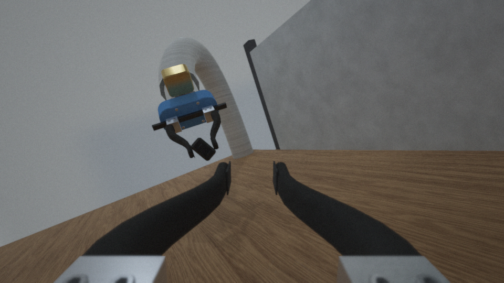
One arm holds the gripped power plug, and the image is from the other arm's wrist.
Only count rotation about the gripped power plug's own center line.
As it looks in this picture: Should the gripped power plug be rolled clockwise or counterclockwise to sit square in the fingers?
Clockwise
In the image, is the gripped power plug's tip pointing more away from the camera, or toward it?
Toward
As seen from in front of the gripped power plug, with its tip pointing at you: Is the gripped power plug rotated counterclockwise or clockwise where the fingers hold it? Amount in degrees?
Counterclockwise, 31°
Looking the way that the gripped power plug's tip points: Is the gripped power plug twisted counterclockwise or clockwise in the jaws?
Clockwise
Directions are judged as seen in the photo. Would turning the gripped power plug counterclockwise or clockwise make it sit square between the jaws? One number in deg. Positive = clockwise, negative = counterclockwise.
31
